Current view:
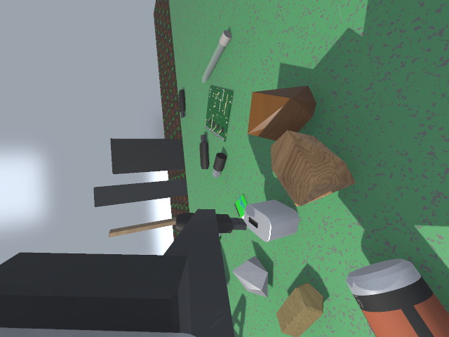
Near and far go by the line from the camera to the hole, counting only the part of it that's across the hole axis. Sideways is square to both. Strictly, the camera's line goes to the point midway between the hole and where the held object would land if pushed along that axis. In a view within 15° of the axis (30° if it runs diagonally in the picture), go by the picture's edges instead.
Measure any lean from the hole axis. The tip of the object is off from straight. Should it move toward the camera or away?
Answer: away

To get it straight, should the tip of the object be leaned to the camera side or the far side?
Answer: Lean it 10° to the far side.

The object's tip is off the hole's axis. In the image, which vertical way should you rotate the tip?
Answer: Up
